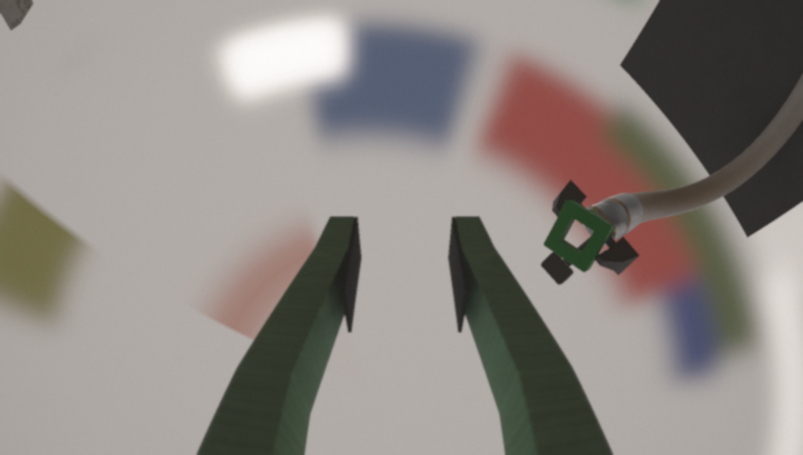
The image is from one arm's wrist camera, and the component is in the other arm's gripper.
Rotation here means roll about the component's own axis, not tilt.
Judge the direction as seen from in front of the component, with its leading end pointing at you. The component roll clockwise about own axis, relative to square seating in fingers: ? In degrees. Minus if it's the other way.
-16

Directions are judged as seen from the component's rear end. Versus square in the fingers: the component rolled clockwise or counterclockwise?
Clockwise

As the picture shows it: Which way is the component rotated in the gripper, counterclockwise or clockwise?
Counterclockwise
